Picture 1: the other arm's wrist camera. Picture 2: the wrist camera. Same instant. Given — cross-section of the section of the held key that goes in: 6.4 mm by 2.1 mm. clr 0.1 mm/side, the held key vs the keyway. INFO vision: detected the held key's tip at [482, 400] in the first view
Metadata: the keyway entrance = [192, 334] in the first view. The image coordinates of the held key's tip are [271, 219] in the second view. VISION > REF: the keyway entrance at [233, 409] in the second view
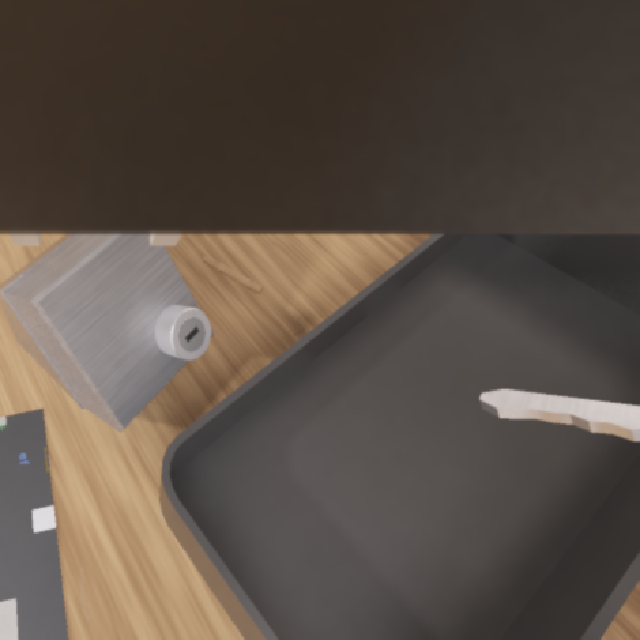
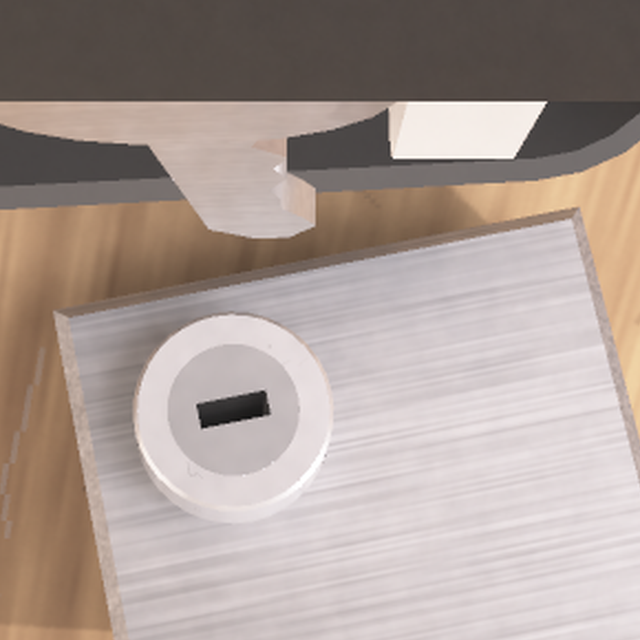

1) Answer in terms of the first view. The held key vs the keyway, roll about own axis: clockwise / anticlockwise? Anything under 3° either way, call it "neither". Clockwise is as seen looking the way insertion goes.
Clockwise
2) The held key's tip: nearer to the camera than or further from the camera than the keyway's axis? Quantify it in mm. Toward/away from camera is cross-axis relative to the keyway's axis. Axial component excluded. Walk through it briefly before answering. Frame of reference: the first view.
Tip at [482, 400], keyway at [192, 334]
Gap along the axis ≈ 87.4 mm
Pushed straight in, it lands at [186, 326]
Its miss has a component of 7.0 px nearer to the camera
Scale that way ≈ 2.15 px/mm
Offset = 7.0 / 2.15 = 3.3 mm
Answer: 3.3 mm nearer
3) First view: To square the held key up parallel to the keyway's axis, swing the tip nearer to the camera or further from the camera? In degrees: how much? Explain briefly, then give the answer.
Tip at [482, 400]
10 mm back along its center line: [552, 411]
If it were straight, that would be at [551, 418]
The difference has a component of 2.0 px further from the camera
At about 2.31 px/mm, that's 2.0 / 2.31 = 0.9 mm
Its rear end leans asin(0.9 / 10) = 5° that way, so its tip points nearer to the camera
Answer: 5° further
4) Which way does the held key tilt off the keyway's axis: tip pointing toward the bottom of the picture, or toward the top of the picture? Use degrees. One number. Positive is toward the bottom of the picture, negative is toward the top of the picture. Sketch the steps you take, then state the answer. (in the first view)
Tip at [482, 400]
10 mm back along its center line: [552, 411]
If it were straight, that would be at [551, 418]
The difference has a component of 7.2 px toward the top of the picture
At about 5.81 px/mm, that's 7.2 / 5.81 = 1.2 mm
Its rear end leans asin(1.2 / 10) = 7° that way, so its tip points toward the bottom of the picture
Answer: 7
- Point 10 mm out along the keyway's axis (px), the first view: [211, 339]
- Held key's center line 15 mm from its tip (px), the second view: [237, 159]
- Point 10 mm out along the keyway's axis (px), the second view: [234, 390]
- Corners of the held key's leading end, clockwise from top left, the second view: [254, 201], [288, 200], [288, 237], [255, 238]
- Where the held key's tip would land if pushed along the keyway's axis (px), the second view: [245, 449]
